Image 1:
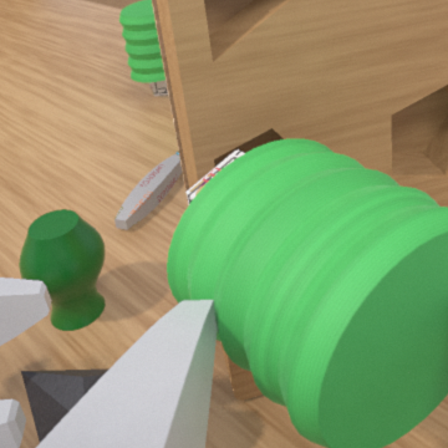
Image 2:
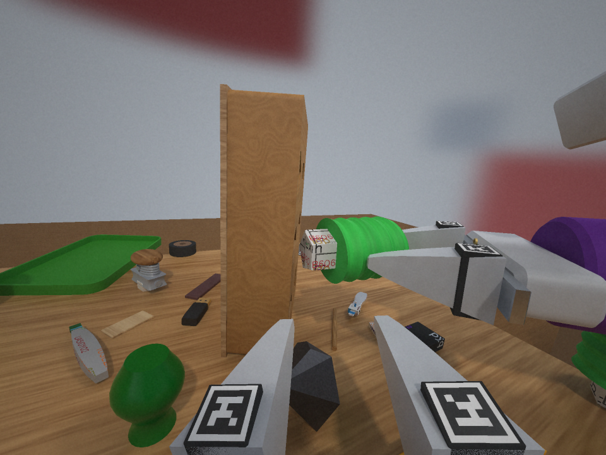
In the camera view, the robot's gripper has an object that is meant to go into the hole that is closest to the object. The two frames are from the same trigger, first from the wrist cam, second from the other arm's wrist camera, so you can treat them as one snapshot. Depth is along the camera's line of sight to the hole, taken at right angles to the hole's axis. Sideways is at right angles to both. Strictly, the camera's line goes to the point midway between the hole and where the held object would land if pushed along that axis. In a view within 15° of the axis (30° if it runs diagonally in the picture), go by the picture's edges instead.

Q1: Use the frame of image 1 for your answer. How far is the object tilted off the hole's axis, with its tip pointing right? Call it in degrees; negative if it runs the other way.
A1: -21

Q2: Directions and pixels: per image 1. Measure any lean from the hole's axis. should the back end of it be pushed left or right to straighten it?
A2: left
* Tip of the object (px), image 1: (228, 201)
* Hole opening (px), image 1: (260, 177)
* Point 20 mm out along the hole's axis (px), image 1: (280, 214)
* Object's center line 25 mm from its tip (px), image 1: (283, 240)
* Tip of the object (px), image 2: (305, 251)
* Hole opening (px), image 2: (294, 246)
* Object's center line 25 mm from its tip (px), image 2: (337, 249)
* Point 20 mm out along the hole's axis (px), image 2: (320, 248)
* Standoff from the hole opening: 8.8 mm
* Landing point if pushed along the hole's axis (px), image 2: (293, 250)
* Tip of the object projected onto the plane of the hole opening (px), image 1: (221, 185)
